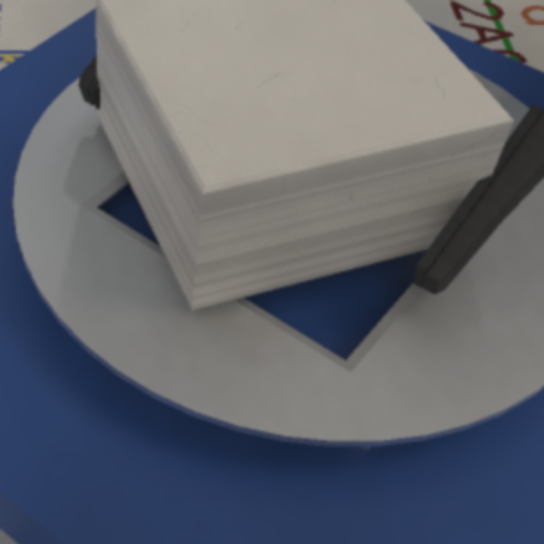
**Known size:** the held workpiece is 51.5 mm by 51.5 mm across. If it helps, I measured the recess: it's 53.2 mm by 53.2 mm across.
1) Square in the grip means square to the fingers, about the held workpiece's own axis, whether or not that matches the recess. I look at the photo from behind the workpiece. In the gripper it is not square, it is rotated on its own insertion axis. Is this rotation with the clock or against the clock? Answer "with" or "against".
with
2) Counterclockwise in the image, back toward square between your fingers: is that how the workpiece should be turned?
Yes
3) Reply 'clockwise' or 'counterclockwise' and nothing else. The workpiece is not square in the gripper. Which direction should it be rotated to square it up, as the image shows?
counterclockwise
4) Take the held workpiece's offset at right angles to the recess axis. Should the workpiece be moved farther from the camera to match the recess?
No
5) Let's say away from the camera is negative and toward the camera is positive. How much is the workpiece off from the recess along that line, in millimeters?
-2.6 mm
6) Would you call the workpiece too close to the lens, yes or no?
No
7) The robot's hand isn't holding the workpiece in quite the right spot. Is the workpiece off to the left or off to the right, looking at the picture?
It's off to the left.
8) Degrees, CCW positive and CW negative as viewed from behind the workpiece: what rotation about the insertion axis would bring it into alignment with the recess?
31°
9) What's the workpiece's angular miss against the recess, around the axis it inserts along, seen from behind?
31 degrees clockwise
